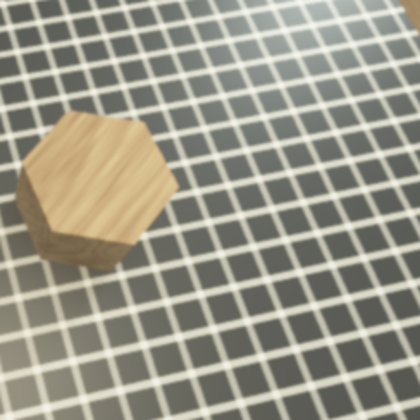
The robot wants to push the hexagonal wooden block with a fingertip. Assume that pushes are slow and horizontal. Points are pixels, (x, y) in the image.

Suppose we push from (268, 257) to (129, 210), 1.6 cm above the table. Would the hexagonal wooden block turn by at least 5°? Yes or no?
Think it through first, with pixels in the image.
In the image, it goes mostly left.
The center of mass is at (90, 193).
The push's line passes through the center of mass.
Pushing left, through the center of mass, slides it with almost no turn.
Answer: No
